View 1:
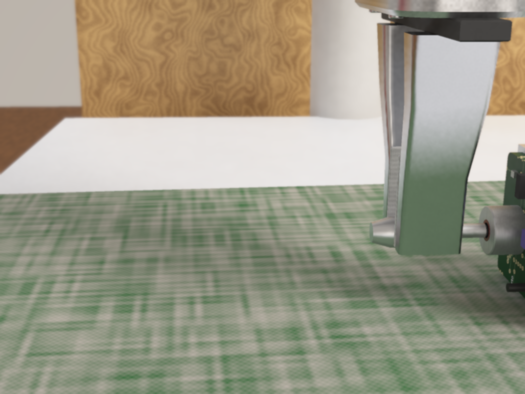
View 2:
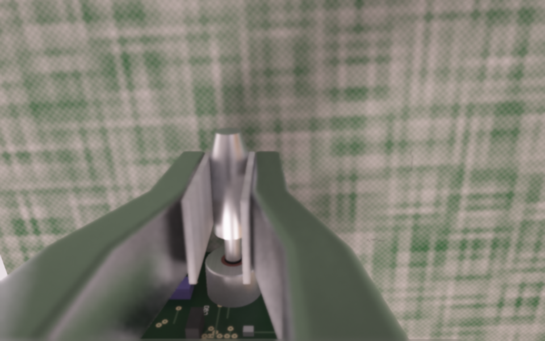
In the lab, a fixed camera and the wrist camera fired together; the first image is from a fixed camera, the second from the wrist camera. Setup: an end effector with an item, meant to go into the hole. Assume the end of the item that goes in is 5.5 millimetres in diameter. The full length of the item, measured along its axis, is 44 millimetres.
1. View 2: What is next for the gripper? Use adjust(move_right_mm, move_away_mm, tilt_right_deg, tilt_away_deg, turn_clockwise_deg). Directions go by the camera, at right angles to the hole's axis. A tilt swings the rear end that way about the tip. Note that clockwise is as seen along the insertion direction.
adjust(0.0, 0.0, 0, 0, 0)
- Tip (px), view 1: (485, 230)
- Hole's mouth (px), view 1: (486, 230)
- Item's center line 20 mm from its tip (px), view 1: (433, 231)
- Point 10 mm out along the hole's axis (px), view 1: (460, 230)
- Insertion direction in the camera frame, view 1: [1.00, -0.01, 0.05]
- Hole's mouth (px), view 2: (233, 259)
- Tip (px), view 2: (233, 258)
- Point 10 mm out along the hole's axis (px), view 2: (232, 232)
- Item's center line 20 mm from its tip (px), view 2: (231, 204)
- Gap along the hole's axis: 0.2 mm
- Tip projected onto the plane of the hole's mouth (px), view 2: (233, 259)
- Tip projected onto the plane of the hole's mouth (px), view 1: (486, 230)
